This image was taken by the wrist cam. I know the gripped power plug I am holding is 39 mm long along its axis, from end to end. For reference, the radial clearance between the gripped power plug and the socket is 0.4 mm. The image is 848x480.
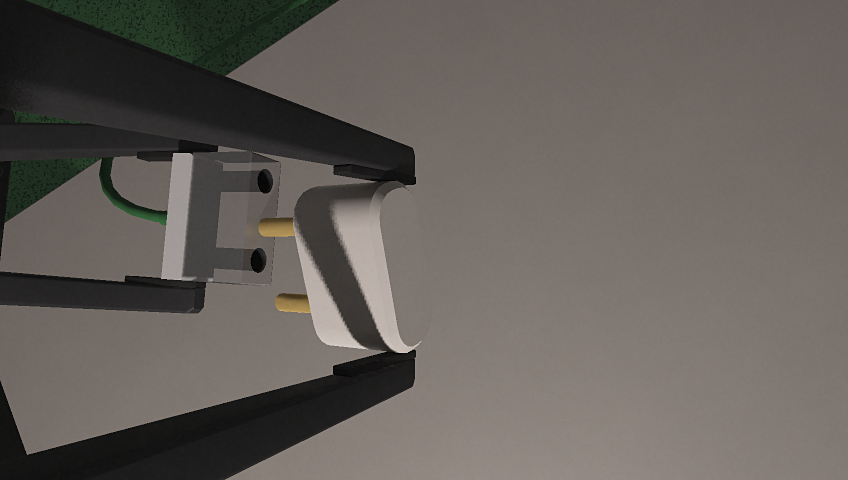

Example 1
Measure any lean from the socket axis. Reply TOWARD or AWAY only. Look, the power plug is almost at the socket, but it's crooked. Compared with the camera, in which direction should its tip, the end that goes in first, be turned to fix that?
TOWARD
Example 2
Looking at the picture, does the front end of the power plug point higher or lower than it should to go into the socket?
lower
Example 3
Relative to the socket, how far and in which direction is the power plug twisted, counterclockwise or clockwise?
It's twisted 22° counterclockwise.
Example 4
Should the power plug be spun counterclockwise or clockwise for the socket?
Clockwise
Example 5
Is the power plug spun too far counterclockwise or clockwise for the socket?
Counterclockwise
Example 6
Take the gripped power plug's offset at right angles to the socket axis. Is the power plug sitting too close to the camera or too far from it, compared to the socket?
Too far
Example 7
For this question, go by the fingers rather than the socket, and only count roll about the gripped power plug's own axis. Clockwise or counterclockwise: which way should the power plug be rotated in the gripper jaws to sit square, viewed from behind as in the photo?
Clockwise
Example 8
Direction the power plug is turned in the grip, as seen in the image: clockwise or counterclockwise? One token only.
counterclockwise
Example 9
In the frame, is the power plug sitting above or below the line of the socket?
Below
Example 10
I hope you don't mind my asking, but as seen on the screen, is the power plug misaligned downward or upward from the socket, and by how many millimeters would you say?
Downward, 10.6 mm
